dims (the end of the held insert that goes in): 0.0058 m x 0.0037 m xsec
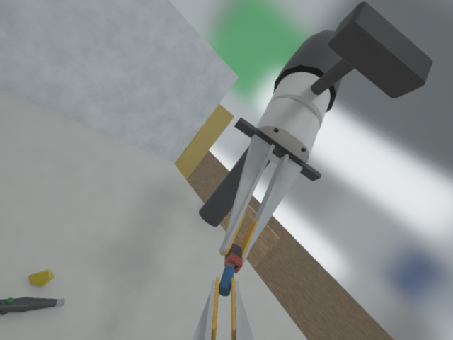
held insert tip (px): [230, 265]
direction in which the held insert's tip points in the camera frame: [0.15, -0.15, 0.98]
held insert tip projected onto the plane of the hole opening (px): [230, 265]
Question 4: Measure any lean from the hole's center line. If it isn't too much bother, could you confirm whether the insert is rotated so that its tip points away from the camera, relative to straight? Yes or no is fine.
Yes
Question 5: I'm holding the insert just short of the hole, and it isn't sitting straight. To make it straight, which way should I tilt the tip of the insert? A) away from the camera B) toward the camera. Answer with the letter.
B
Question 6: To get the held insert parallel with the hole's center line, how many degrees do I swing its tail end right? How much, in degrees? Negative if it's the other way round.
7.7
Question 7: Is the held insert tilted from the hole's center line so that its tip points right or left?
right
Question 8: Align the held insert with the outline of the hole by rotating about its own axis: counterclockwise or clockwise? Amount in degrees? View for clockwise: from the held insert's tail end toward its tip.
Hard to tell from this view: somewhere between 26.0° clockwise and 9.0° counterclockwise. A closer look or another angle would help.
